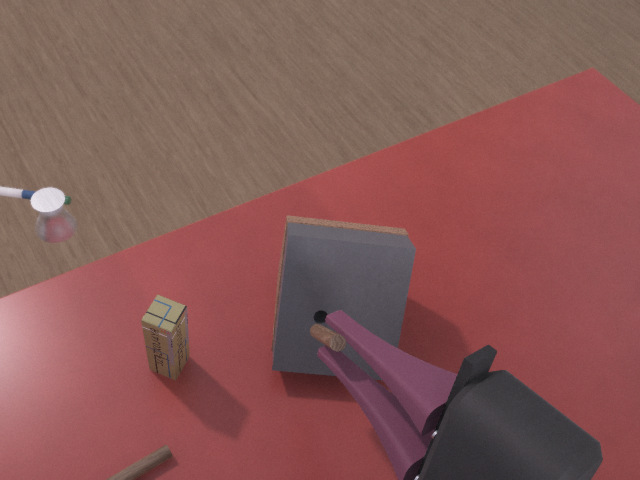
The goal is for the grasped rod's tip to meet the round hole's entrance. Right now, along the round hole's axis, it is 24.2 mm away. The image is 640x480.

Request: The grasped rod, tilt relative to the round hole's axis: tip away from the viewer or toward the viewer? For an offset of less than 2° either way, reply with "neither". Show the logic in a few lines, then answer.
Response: Tip at (316,331)
50 mm back along its center line: (330,338)
If it were straight, that would be at (321,366)
The difference has a component of 23.5 px toward the viewer
At about 1.5 px/mm, that's 23.5 / 1.5 = 15.7 mm
Its tail end leans asin(15.7 / 50) = 18° that way, so its tip points away from the viewer
Answer: Away
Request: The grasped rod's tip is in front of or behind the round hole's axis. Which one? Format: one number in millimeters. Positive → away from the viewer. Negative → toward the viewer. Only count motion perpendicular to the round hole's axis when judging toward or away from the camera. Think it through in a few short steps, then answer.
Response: Tip at (316,331), round hole at (320,317)
Gap along the axis ≈ 24.2 mm
Pushed straight in, it lands at (315,316)
Its miss has a component of 1.2 px toward the viewer
Scale that way ≈ 1.29 px/mm
Offset = 1.2 / 1.29 = 0.9 mm
Answer: -0.9
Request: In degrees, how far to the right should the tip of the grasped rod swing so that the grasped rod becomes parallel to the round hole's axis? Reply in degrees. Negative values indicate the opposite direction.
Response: 9
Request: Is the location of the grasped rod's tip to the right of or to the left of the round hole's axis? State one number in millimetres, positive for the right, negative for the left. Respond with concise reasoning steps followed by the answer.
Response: Tip at (316,331), round hole at (320,317)
Gap along the axis ≈ 24.2 mm
Pushed straight in, it lands at (315,316)
Its miss has a component of 5.6 px to the left
Scale that way ≈ 1.4 px/mm
Offset = 5.6 / 1.4 = 4.0 mm
Answer: -4.0
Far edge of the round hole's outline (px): (321,323)
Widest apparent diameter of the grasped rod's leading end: 14 px
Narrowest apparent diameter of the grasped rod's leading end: 14 px
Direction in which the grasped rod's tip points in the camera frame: [-0.16, 0.03, 0.99]
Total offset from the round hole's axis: 4.1 mm
